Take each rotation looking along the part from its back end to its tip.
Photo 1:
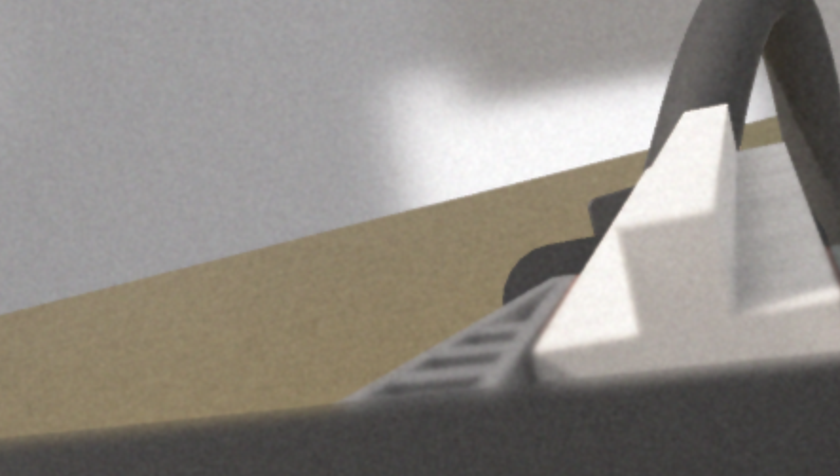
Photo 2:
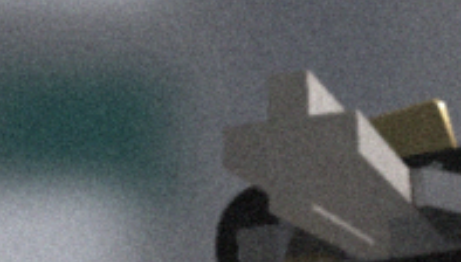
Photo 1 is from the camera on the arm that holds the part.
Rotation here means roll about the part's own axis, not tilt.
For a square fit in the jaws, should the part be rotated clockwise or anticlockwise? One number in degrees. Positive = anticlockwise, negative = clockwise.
-4
